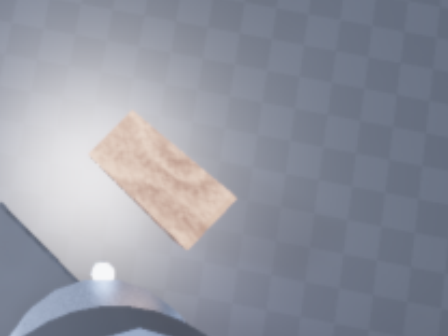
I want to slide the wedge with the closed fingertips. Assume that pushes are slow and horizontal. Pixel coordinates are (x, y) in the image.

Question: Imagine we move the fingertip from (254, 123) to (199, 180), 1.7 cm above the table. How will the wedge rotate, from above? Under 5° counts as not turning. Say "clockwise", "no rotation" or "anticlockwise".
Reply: clockwise
